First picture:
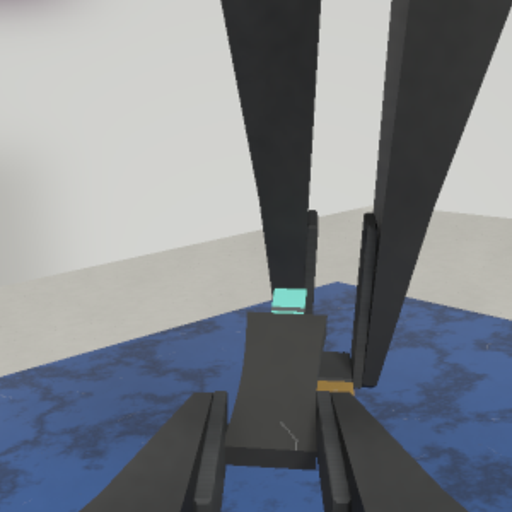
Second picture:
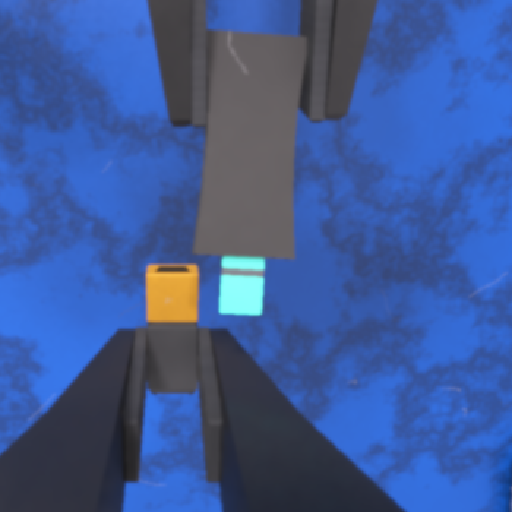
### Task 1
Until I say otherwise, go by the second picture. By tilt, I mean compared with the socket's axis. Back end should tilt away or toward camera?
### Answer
toward
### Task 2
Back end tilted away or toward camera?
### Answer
away
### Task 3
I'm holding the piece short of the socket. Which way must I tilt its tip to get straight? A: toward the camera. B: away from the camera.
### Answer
B
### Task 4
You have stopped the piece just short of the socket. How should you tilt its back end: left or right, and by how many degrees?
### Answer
Left, 2.4°
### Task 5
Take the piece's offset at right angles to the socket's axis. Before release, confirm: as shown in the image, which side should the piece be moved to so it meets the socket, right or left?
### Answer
Left
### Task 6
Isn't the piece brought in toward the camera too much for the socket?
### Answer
Yes
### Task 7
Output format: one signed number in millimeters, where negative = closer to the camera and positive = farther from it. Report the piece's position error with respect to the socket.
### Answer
-26.2
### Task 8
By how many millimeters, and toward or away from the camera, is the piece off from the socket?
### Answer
26.2 mm toward the camera.
